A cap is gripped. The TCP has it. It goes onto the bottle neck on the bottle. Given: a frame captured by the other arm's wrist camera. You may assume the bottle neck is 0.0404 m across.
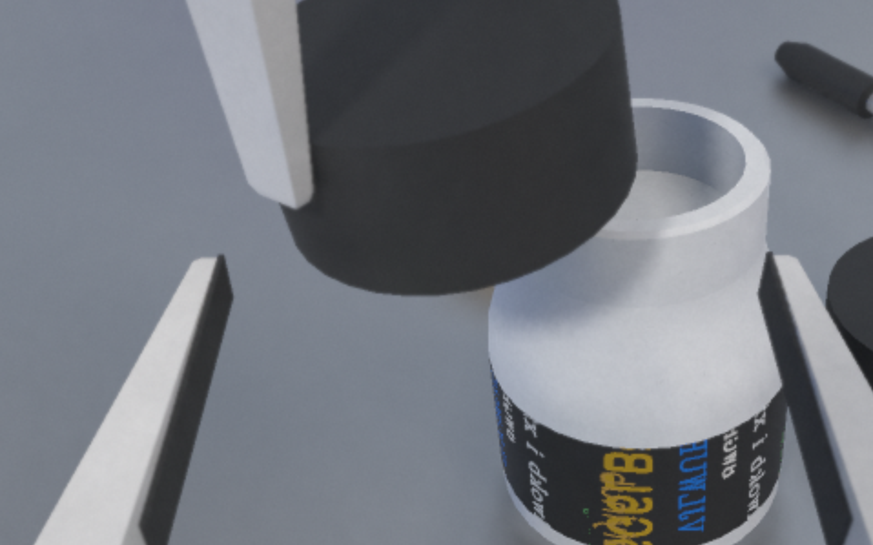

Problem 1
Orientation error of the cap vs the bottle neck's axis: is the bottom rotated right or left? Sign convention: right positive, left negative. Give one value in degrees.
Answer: 5
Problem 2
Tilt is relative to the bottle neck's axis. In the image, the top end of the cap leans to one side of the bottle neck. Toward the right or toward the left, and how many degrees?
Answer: Toward the left, 5°
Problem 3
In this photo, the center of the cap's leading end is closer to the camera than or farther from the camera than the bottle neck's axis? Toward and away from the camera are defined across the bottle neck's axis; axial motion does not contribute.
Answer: Closer
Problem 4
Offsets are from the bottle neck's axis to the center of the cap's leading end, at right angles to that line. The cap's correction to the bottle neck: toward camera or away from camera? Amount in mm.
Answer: Away from camera, 22 mm.
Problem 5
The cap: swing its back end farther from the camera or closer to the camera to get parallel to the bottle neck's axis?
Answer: Farther
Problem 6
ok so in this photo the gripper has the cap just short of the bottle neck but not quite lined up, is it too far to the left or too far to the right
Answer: too far to the left
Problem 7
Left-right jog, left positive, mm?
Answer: -25 mm
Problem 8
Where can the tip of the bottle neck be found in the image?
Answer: (635, 158)
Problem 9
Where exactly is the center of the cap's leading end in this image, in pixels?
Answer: (461, 177)
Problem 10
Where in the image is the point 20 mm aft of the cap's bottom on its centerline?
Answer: (427, 43)
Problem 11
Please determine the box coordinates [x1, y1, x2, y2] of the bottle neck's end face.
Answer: [510, 98, 765, 231]
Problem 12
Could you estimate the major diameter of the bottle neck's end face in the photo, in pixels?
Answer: 255 px
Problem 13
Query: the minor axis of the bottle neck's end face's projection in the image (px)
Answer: 132 px
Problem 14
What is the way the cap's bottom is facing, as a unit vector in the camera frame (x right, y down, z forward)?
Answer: [0.17, 0.76, 0.63]
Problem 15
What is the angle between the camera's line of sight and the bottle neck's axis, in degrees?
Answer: 59 deg
